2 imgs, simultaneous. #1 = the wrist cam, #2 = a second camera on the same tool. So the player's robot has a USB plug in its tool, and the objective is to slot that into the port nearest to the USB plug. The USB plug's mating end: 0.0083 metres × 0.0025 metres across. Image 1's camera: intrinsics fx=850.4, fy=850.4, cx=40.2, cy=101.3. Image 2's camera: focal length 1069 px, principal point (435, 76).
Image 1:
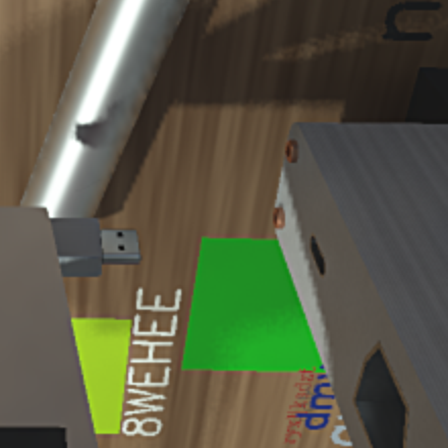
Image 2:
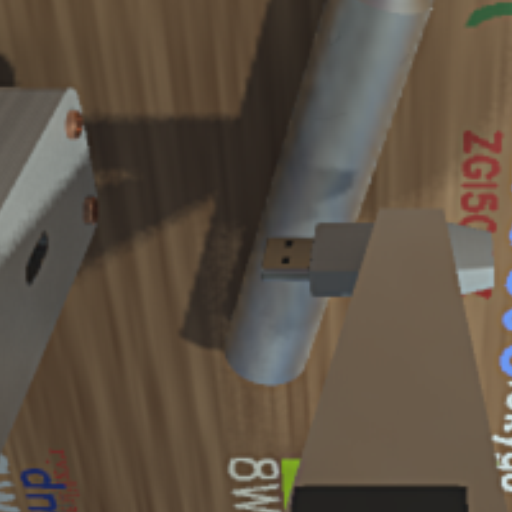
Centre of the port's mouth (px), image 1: (317, 255)
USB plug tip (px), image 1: (138, 246)
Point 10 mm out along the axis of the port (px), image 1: (262, 254)
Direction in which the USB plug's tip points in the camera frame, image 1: [1.00, 0.00, 0.00]
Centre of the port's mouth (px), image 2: (37, 258)
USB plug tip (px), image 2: (264, 259)
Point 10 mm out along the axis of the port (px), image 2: (107, 258)
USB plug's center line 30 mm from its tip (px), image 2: (473, 259)
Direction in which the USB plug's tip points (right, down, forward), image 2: [-1.00, 0.00, 0.00]
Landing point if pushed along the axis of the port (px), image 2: (39, 258)
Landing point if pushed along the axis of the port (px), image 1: (317, 248)
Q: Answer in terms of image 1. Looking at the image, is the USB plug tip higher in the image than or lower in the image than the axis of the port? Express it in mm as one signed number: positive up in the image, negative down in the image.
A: +1
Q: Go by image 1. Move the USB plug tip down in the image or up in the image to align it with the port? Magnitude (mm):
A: Down, 1 mm
